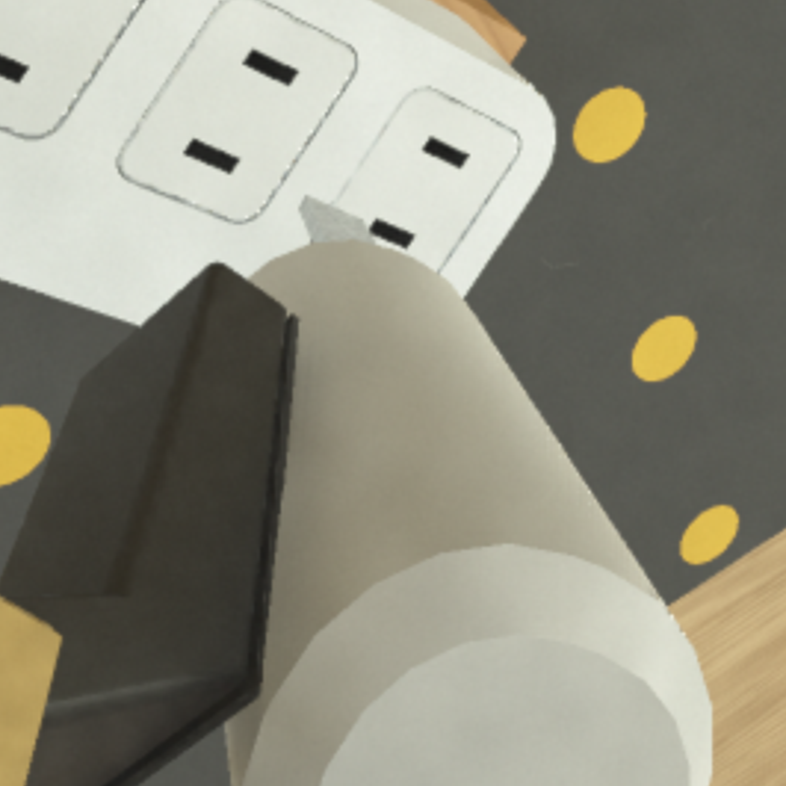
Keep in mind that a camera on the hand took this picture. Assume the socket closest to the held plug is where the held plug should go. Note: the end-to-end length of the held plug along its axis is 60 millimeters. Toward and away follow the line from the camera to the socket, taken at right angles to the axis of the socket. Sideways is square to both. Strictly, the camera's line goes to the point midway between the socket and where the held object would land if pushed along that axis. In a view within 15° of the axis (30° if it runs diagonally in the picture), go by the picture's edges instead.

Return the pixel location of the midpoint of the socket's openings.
(241, 112)

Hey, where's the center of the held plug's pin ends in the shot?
(299, 273)

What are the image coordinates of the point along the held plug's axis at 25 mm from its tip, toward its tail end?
(351, 415)

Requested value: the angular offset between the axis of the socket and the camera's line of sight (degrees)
34

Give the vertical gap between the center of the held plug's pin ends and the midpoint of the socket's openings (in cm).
3.0

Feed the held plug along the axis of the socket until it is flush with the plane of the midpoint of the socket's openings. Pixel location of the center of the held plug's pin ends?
(220, 114)

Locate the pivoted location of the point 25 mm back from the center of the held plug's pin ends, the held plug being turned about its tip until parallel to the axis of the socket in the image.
(402, 478)

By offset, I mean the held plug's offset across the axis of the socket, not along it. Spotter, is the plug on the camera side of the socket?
Yes

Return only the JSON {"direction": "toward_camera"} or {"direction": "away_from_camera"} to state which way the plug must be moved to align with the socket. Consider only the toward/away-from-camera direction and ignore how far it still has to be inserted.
{"direction": "away_from_camera"}

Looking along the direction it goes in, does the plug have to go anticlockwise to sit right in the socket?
No

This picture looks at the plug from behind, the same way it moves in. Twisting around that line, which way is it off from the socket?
Counterclockwise.

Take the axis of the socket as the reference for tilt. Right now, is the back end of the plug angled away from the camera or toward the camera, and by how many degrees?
Toward the camera, 17 degrees

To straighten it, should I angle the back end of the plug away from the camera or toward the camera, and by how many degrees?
Away from the camera, 17 degrees

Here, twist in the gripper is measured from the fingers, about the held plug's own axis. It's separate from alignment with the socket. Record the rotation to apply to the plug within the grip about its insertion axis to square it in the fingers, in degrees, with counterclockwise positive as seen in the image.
-13°

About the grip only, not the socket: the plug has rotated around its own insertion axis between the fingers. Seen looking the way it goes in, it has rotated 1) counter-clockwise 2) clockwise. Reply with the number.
1

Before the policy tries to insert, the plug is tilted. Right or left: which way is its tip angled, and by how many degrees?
Right, 3 degrees

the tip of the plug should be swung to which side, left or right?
left
